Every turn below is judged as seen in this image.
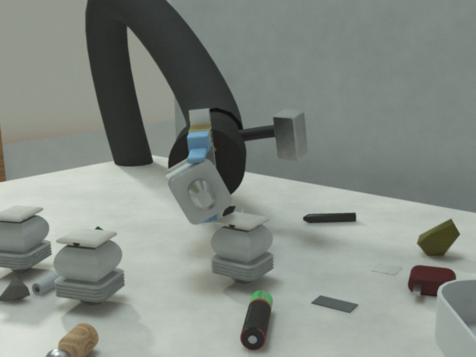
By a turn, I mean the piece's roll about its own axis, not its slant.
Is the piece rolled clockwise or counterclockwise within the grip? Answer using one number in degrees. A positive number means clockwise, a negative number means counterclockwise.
-21
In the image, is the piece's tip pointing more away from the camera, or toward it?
Toward
